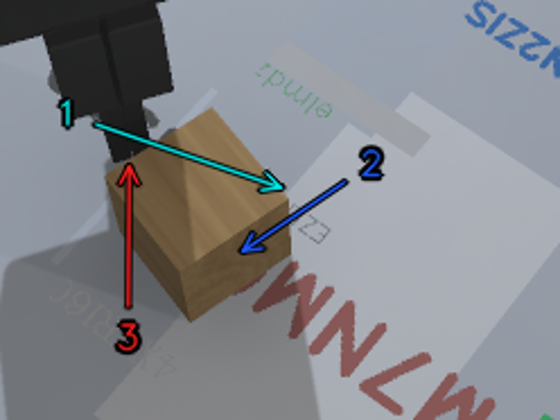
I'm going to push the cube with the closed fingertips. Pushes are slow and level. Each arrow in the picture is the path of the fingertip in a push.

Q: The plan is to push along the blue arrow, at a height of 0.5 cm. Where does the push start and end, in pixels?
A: From [345, 182] to [242, 251]

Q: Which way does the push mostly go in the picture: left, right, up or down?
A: left

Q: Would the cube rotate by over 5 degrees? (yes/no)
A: yes
